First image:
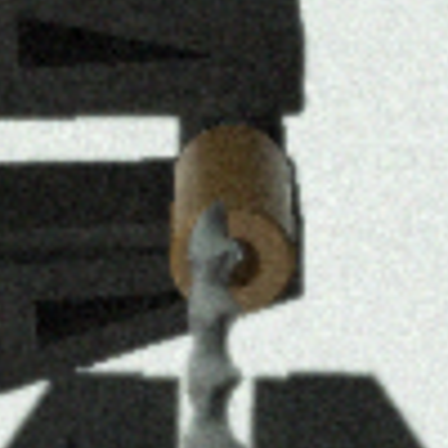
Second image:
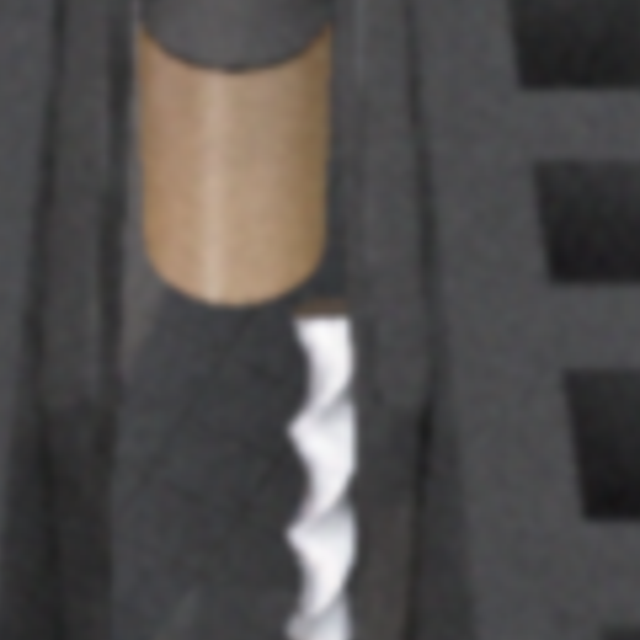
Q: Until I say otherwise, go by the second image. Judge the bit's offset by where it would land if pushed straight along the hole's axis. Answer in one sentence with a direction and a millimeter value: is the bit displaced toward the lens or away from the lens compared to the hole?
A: It is displaced 1 mm toward the lens.
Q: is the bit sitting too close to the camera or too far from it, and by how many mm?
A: too close to the camera, 1 mm
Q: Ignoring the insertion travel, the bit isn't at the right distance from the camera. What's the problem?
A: It's too close to the camera.
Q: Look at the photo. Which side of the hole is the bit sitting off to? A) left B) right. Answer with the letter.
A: B
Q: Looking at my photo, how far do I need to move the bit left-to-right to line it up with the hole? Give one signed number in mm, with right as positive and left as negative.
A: -5 mm
